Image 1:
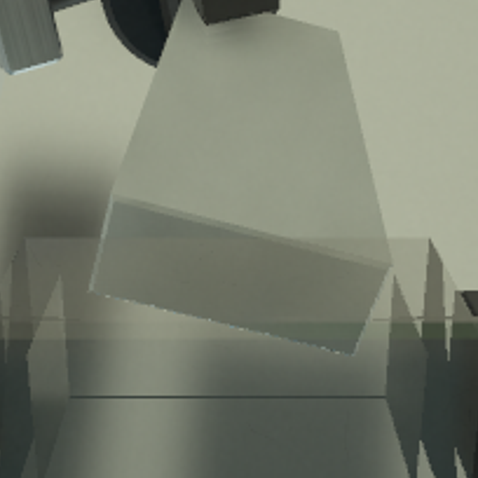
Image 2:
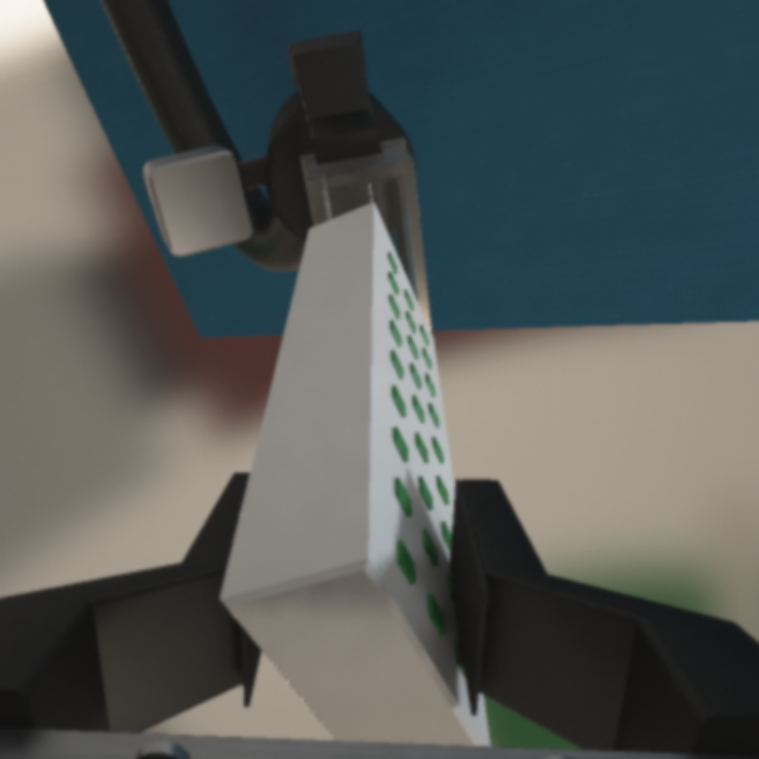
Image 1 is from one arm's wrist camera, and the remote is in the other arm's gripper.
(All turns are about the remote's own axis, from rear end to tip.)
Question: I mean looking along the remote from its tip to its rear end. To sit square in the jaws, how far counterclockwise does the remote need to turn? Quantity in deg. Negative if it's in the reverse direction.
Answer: +24
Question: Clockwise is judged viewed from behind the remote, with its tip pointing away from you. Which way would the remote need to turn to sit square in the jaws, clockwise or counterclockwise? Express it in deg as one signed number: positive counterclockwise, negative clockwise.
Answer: -24
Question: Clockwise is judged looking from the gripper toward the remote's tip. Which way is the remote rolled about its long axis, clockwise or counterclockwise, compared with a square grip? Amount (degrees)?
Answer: Counterclockwise, 24 degrees
